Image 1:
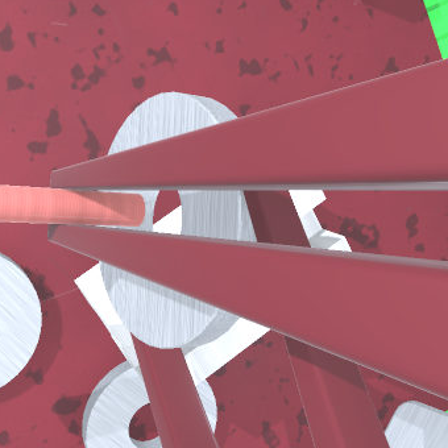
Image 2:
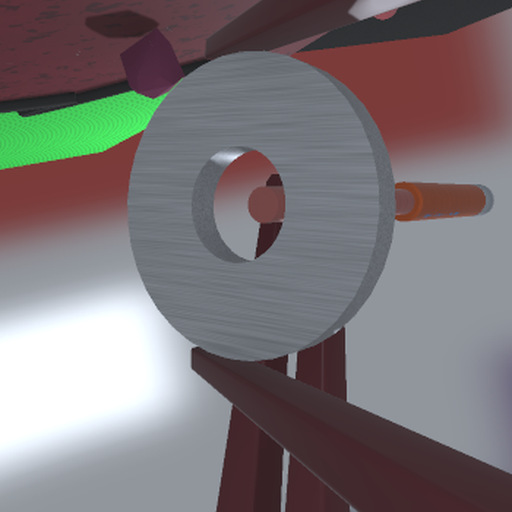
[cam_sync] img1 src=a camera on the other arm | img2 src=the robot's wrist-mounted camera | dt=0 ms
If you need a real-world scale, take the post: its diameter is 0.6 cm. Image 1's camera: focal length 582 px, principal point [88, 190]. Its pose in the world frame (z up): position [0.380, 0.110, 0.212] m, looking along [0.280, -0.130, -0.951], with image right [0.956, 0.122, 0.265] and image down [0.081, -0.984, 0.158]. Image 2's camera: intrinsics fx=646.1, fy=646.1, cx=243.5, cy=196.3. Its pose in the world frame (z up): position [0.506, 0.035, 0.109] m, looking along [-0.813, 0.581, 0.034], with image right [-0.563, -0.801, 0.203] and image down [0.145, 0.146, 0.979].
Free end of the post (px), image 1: [136, 210]
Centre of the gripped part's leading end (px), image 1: [153, 218]
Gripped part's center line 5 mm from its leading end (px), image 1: [175, 219]
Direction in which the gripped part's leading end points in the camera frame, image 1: [-0.89, -0.06, -0.45]
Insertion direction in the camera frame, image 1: [-0.91, -0.06, -0.41]
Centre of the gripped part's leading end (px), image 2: [257, 205]
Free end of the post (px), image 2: [262, 204]
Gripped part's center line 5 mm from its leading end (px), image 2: [238, 204]
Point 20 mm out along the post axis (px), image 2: [181, 206]
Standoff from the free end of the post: 3.5 mm
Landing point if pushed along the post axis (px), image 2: [269, 205]
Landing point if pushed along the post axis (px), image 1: [136, 217]
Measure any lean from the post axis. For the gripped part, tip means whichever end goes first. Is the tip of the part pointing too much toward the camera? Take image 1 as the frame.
Yes
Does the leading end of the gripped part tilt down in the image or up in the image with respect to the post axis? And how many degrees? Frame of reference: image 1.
0 deg
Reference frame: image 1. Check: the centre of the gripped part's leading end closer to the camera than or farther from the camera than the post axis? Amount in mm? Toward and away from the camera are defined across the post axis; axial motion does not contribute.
0.0 mm
